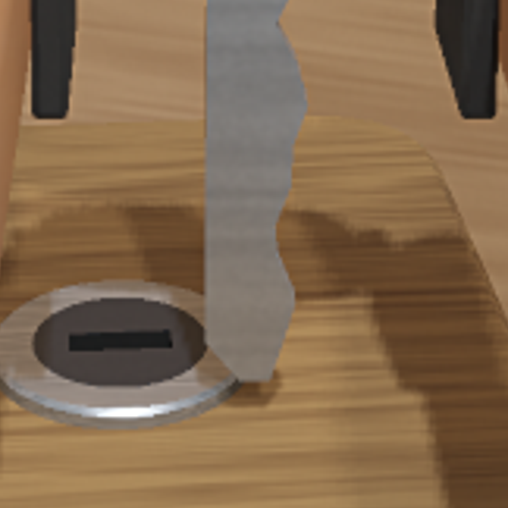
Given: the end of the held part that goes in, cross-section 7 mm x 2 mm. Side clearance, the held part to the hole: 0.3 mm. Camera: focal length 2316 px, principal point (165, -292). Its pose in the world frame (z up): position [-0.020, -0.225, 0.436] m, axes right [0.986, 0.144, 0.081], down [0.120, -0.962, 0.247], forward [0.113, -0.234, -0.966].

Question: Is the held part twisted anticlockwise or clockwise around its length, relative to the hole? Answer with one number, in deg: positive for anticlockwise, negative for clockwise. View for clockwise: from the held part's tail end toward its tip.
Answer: -5
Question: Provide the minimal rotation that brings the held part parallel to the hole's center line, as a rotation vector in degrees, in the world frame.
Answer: [0, 0, 0]
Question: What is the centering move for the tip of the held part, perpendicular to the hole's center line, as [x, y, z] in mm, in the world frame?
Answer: [-8.9, -1.3, -8.1]
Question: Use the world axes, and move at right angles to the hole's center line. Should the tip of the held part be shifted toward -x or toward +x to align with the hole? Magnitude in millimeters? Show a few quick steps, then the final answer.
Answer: Move to the right ≈ -9.7 mm, along [0.99, 0.14, 0.09]
Move away from the viewer ≈ 7.3 mm, along [0.09, 0.01, -1.00]
x: -9.7 × 0.99 + 7.3 × 0.09 = -8.9 mm
Final answer: 8.9 mm -x
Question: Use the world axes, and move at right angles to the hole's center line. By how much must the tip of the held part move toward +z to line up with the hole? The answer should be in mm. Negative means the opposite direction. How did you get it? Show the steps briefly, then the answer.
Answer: Move to the right ≈ -9.7 mm, along [0.99, 0.14, 0.09]
Move away from the viewer ≈ 7.3 mm, along [0.09, 0.01, -1.00]
z: -9.7 × 0.09 + 7.3 × -1.0 = -8.2 mm
Final answer: -8.2
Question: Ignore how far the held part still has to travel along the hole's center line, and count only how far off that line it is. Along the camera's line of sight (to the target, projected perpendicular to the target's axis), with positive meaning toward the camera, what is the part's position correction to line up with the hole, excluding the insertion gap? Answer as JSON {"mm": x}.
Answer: {"mm": -7.3}
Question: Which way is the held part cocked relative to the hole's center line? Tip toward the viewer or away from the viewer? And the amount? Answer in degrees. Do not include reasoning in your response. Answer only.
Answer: 0°
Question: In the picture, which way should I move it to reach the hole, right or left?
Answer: left
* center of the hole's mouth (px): (120, 341)
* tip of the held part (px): (254, 373)
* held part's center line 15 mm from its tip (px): (256, 177)
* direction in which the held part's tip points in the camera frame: [0.00, 0.97, 0.25]
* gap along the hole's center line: 1.7 mm
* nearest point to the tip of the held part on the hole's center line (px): (120, 320)
